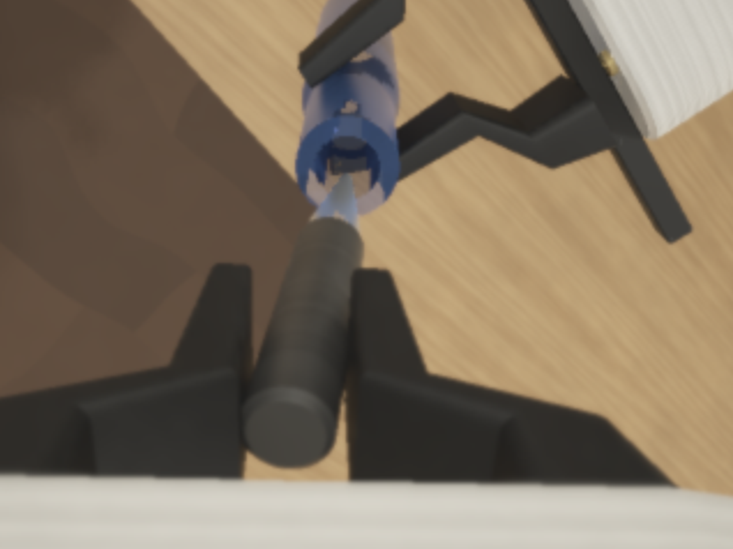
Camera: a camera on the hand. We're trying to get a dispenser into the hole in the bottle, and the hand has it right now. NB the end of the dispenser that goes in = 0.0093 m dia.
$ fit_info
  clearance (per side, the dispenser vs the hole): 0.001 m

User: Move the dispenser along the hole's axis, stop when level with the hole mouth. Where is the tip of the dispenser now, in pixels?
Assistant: (346, 176)
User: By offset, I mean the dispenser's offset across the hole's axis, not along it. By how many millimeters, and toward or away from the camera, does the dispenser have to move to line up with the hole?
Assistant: 1.5 mm toward the camera.
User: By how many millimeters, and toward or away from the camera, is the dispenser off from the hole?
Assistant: 1.5 mm away from the camera.
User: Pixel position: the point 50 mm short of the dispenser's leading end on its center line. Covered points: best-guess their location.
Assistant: (314, 314)
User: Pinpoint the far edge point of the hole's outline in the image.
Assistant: (345, 199)
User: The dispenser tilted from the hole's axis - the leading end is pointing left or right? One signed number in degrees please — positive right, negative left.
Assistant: 3
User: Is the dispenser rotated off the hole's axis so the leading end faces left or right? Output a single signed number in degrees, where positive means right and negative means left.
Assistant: 3
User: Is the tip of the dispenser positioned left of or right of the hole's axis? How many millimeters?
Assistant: 0.0 mm
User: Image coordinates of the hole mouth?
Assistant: (347, 168)
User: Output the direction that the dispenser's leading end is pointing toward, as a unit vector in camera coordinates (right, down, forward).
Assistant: [0.07, -0.49, 0.87]
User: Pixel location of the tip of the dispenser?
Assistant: (346, 178)
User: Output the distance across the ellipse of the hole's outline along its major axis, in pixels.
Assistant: 66 px
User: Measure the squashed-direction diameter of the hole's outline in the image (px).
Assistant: 63 px
